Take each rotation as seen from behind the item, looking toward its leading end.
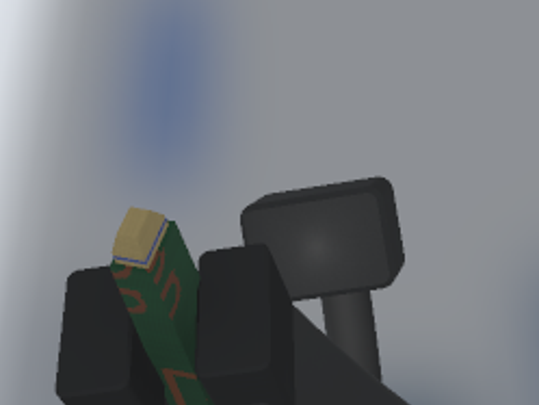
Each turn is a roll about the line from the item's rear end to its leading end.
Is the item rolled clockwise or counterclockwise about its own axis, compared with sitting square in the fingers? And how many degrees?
19° counterclockwise

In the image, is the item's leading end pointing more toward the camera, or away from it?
Toward
